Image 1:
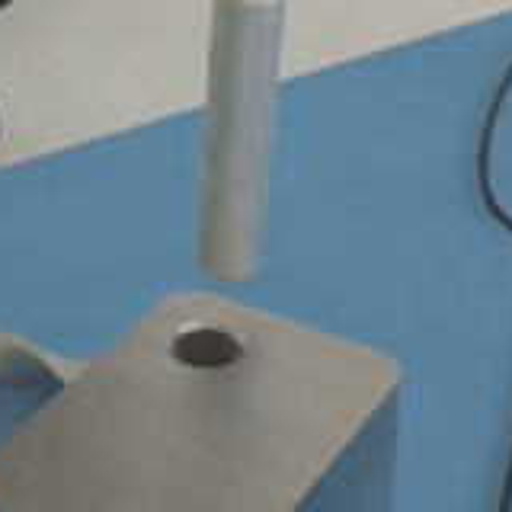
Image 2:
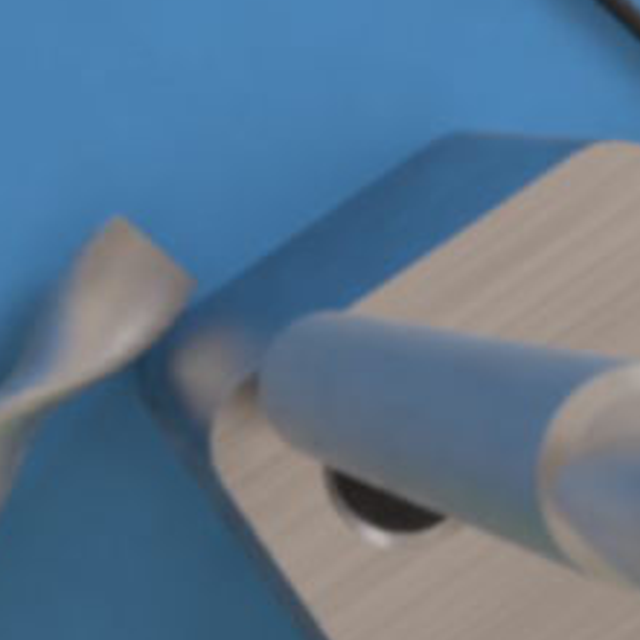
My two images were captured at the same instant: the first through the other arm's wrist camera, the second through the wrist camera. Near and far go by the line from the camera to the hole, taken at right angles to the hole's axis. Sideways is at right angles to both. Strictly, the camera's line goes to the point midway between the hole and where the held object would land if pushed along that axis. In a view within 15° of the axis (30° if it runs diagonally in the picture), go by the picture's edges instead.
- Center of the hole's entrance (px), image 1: (205, 343)
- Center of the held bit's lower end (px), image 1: (226, 266)
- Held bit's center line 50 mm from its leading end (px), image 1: (248, 13)
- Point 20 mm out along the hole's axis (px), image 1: (204, 247)
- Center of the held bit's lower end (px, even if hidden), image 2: (328, 384)
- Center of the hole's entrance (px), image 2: (407, 465)
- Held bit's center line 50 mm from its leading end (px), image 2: (612, 467)
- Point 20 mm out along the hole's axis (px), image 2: (492, 519)
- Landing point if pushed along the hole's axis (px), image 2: (300, 368)
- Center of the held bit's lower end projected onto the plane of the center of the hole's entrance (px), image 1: (226, 305)

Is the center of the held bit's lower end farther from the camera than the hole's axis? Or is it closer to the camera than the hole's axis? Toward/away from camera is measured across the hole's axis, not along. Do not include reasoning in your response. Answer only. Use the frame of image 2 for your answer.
Closer

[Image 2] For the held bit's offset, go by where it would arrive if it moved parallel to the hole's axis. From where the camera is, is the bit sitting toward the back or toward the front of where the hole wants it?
front

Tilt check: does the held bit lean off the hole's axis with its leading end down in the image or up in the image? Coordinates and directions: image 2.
Down

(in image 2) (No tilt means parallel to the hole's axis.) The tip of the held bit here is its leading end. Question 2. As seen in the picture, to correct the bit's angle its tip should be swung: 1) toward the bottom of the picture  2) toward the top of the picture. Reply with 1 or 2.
2

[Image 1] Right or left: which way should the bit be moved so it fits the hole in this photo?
left

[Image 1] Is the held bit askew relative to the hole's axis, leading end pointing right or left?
Left

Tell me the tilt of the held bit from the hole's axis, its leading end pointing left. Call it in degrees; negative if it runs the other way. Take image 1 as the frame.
+4.5
